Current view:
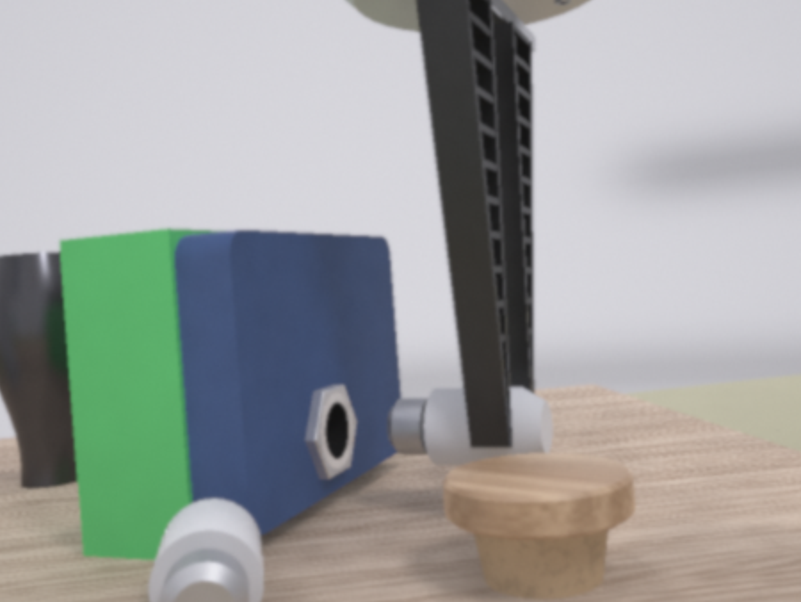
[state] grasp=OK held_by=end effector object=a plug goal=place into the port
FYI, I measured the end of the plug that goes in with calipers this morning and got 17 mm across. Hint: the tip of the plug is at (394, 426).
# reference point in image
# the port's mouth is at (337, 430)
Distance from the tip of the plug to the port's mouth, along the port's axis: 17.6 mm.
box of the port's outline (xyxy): [325, 401, 349, 459]
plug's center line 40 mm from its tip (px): (522, 427)
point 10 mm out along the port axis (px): (367, 430)
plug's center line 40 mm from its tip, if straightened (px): (523, 425)
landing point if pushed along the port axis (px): (342, 426)
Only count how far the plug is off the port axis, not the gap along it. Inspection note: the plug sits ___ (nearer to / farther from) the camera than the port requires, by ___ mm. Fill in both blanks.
Farther from, 4 mm
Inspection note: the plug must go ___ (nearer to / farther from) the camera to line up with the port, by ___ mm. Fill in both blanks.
Nearer to, 4 mm
